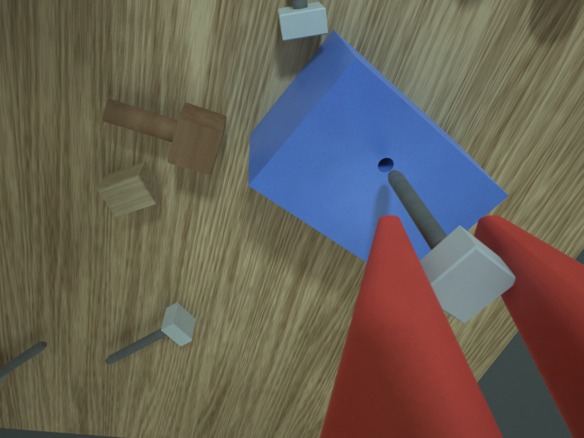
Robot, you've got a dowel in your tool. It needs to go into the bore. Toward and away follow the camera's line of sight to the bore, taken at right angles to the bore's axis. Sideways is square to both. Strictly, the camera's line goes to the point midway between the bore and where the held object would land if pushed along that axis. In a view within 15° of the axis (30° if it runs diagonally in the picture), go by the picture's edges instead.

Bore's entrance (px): (385, 165)
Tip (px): (393, 174)
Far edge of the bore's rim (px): (389, 171)
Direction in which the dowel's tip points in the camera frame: [-0.09, -0.52, 0.85]
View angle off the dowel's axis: 31.7 deg
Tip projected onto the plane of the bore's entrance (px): (387, 164)
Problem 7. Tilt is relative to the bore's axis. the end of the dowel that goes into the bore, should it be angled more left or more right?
right
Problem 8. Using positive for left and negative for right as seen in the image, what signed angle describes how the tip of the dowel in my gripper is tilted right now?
2.2°
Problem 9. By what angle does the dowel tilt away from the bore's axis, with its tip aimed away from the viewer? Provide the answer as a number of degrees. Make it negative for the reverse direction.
0.8
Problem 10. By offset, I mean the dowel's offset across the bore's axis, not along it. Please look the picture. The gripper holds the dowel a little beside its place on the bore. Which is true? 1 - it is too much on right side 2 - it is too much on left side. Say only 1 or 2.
1
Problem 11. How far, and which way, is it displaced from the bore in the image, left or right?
1 mm right
